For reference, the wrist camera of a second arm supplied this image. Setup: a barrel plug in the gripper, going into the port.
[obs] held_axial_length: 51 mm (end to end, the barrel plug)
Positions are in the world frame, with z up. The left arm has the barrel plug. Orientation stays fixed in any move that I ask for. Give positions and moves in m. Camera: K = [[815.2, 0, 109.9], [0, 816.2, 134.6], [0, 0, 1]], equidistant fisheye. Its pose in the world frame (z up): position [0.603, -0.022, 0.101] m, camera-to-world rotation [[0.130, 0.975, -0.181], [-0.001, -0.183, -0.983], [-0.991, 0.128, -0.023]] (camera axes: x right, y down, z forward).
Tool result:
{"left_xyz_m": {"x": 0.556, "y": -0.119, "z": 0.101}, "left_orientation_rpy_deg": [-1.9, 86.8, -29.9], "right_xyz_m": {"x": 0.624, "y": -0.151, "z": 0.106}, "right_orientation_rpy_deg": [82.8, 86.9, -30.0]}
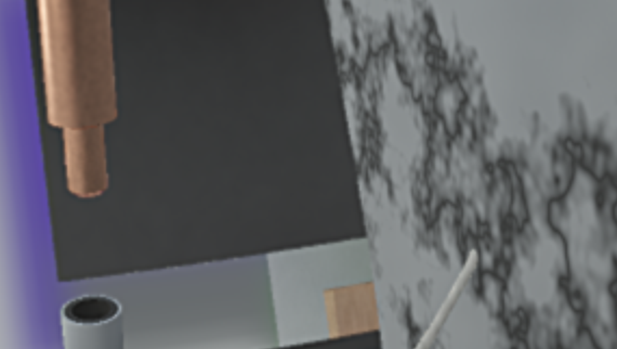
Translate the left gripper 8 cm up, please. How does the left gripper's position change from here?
{"x": 0.000, "y": 0.000, "z": 0.080}

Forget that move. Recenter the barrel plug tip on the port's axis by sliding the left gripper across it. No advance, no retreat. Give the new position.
{"x": 0.556, "y": -0.118, "z": 0.102}
